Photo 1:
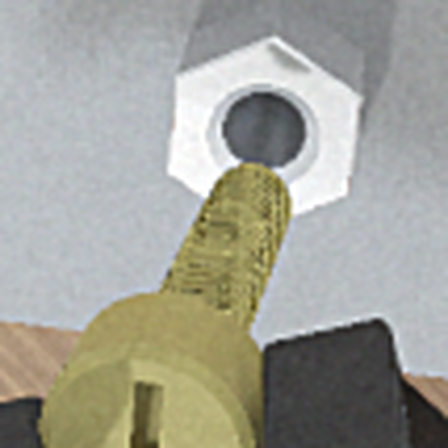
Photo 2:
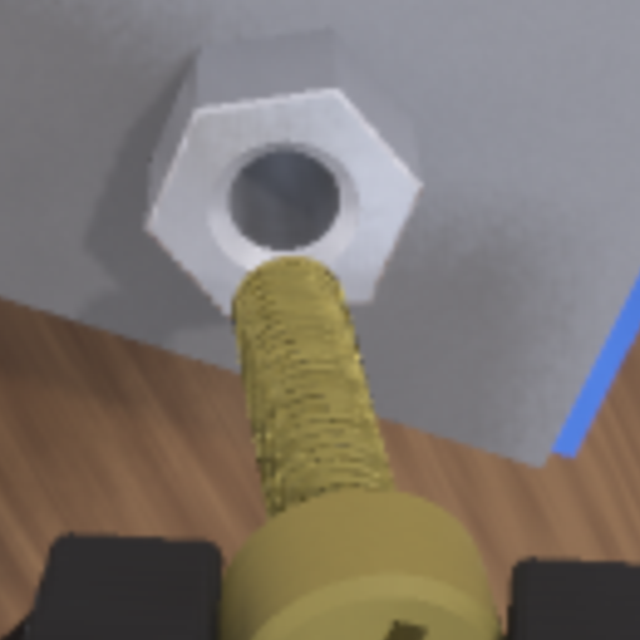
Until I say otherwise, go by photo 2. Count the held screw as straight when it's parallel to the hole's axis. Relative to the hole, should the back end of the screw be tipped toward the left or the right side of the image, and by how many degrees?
Toward the left side, 6 degrees
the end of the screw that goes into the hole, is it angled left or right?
left
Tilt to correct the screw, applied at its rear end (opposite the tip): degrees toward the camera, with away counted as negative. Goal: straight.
3°
